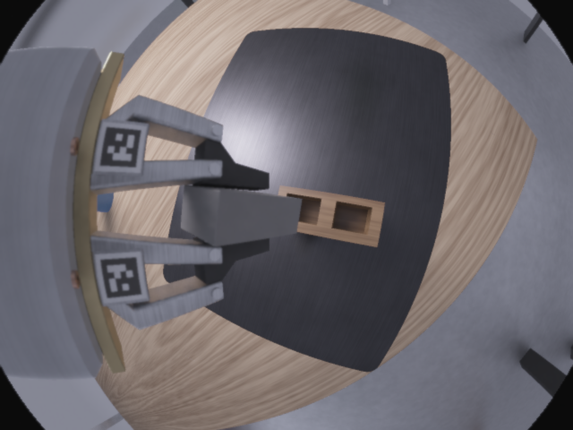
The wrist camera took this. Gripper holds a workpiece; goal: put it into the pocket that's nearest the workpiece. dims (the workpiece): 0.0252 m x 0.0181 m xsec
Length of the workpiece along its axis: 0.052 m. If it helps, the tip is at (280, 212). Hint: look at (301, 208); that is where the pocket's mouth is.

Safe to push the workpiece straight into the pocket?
Not yet. Swing the workpiece's tail end 18° right and 3° up in the image, pivoting on its tip. Shift the workpiece 3 mm right and 5 mm up in the image. Then guide it straight in.
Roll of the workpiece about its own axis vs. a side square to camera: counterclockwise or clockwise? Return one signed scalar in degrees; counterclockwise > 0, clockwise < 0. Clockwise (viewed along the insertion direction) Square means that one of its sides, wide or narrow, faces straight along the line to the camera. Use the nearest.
-10
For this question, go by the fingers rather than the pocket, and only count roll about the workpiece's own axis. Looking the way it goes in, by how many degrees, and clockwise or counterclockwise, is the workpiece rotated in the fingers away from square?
It's rotated 10° clockwise away from square.
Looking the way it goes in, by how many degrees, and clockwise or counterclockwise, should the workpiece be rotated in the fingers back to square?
It should be rotated 10° counterclockwise back to square.
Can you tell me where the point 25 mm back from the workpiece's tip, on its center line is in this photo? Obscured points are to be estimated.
(248, 212)
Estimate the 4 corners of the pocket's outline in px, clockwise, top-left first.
(286, 192), (321, 198), (316, 225), (282, 218)
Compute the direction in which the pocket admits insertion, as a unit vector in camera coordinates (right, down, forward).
[0.27, 0.05, 0.96]
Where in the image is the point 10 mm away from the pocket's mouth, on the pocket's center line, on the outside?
(298, 207)
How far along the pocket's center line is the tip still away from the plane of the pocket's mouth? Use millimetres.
Hard to tell from nearly end-on: probably 34 to 50 mm. A look from the side would help.
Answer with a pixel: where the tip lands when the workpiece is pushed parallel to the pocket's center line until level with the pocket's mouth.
(297, 215)
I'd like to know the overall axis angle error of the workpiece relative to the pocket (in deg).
18
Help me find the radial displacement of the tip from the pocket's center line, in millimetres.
6
